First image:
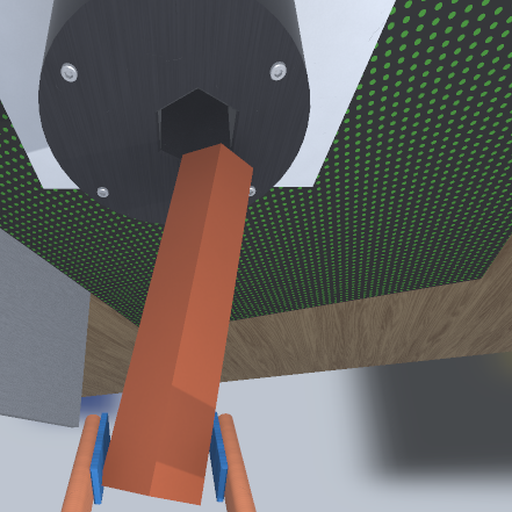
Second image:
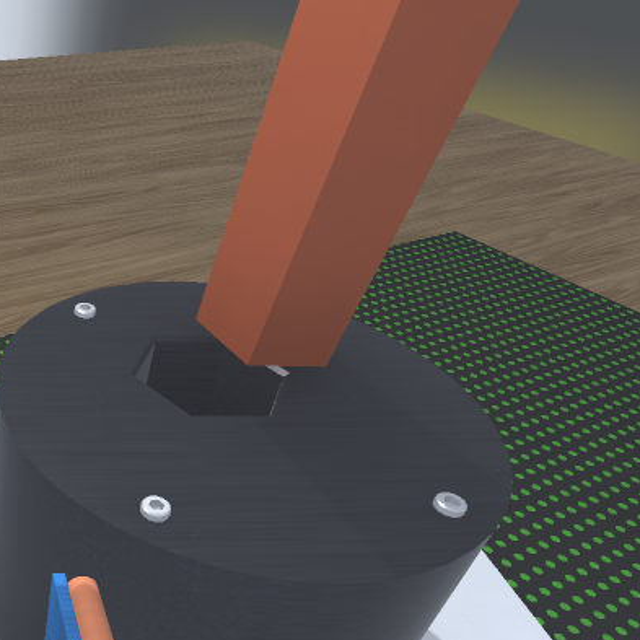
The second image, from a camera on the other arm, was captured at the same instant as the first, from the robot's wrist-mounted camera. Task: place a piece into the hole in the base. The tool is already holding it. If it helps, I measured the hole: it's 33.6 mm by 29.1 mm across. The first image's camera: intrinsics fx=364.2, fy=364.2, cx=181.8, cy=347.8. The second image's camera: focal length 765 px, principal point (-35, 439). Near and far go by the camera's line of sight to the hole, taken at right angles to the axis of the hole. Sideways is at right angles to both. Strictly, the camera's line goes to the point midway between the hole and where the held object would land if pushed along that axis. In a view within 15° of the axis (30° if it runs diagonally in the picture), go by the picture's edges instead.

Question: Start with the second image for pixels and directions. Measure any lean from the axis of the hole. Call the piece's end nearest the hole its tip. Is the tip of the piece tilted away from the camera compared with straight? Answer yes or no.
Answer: yes
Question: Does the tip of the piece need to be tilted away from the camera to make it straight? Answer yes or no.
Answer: no
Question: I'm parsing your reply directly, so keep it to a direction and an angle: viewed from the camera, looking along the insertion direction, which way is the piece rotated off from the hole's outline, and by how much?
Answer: clockwise 3°
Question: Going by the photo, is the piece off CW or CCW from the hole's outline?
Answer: It's off 3° CW.
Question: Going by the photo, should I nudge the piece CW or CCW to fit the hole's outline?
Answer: Nudge it 3° CCW.
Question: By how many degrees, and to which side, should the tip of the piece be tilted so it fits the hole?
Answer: 4° to the right
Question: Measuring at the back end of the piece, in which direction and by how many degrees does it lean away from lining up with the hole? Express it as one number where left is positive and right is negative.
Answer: -4°
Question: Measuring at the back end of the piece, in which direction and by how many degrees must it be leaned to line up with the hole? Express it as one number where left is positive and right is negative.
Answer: +4°
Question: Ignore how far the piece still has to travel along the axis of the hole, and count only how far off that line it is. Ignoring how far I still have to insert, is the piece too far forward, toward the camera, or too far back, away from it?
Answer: It's too far back.
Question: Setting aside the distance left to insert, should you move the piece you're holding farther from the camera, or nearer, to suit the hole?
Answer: Nearer
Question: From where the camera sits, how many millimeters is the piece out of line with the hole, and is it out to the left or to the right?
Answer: 9 mm, to the right
